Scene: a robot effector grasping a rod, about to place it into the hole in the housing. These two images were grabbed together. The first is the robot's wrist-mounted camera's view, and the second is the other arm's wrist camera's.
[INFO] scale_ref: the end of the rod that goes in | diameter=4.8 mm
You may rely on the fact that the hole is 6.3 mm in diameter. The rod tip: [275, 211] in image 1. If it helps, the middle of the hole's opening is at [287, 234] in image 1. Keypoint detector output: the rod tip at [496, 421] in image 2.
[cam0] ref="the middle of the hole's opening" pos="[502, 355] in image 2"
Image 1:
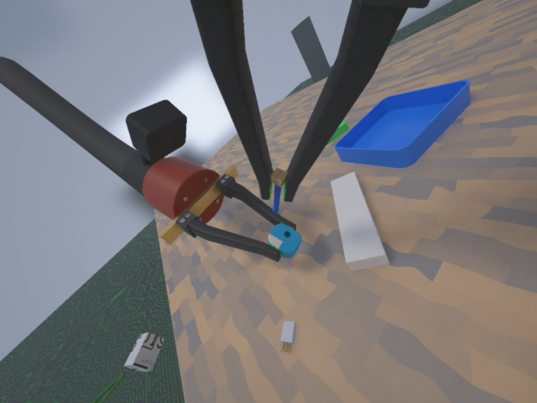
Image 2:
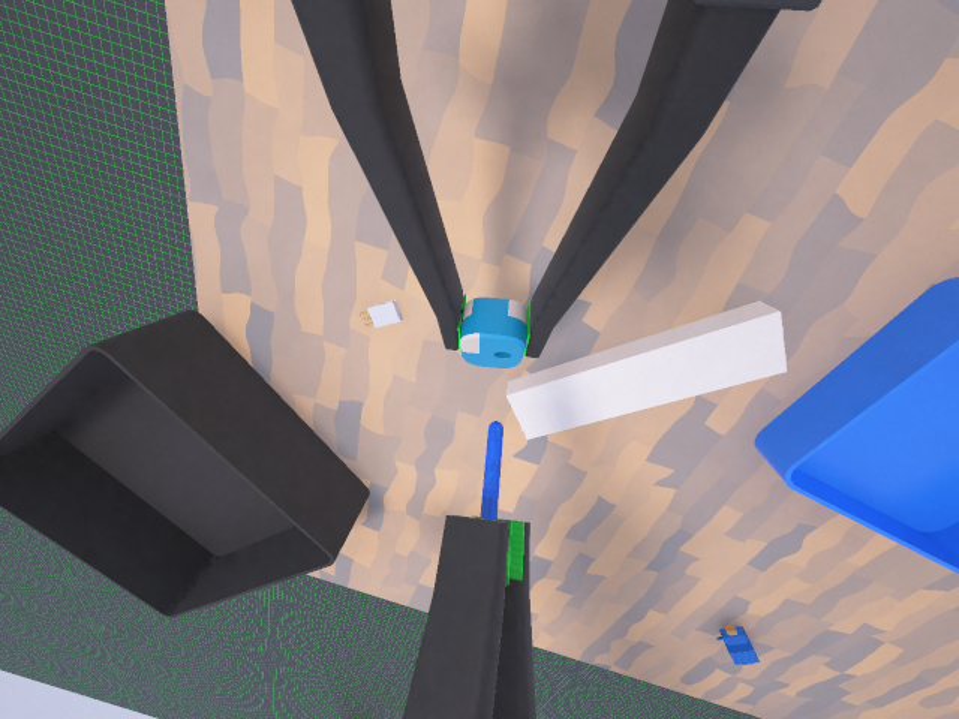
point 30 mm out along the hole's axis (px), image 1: [291, 218]
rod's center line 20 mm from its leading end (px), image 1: [277, 198]
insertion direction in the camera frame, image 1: [-0.02, 0.56, 0.83]
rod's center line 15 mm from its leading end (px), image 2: [492, 470]
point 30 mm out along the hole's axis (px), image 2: [496, 433]
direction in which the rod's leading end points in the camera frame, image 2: [0.10, -0.92, 0.38]
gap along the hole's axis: 29.1 mm
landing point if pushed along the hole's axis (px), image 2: [503, 339]
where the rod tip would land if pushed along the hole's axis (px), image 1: [274, 227]
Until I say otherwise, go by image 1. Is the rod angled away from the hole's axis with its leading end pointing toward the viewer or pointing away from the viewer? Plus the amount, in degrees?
0.0°
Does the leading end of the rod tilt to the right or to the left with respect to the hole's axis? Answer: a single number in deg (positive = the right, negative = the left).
0.0
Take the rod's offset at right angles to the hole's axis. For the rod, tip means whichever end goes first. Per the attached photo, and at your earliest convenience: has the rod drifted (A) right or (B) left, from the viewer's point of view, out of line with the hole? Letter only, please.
B
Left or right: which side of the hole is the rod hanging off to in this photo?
left
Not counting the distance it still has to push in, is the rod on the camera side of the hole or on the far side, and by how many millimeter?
On the far side, 4.8 mm.
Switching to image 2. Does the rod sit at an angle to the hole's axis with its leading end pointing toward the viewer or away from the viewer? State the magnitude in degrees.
0.0°
